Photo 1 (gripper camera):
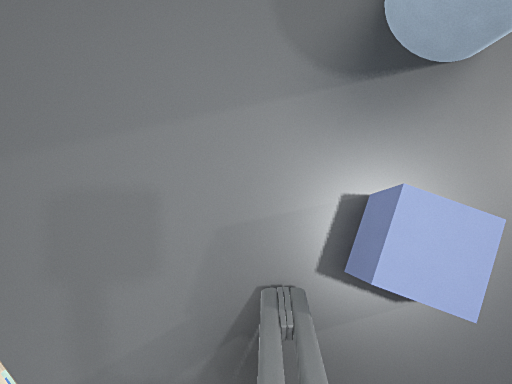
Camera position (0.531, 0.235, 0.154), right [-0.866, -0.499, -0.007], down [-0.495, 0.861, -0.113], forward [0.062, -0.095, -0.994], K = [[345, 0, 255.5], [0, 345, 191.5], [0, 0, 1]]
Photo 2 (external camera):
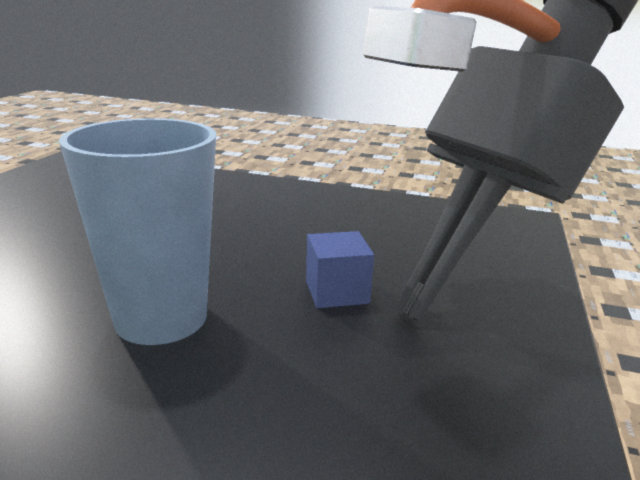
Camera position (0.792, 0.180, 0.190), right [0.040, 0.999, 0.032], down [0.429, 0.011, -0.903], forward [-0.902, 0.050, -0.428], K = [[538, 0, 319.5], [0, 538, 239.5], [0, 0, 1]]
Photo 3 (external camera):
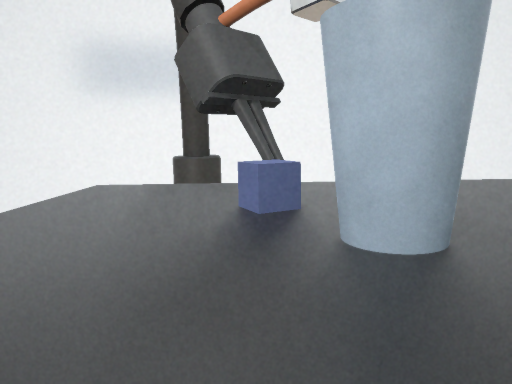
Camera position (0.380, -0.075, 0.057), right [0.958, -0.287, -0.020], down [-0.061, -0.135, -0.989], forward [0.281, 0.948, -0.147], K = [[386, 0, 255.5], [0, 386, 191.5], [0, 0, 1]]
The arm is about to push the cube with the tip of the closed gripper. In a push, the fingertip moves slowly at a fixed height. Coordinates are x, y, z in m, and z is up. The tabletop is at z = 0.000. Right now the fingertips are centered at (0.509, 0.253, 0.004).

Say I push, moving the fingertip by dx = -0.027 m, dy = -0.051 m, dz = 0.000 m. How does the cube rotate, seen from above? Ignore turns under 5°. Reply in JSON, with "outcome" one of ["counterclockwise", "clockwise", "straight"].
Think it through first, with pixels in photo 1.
The push goes from (282, 293) to (394, 219).
In photo 1, it goes mostly right.
The center of mass is at (415, 248). Projected to the push's height, it's at (400, 247).
The push's line passes above the center of mass.
Pushing right, above the center of mass, turns it clockwise.
Answer: {"outcome": "clockwise"}

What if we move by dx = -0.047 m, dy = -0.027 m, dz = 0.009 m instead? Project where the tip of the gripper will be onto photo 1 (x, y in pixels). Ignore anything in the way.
(420, 298)

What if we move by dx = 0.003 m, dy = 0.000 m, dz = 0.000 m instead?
(275, 289)
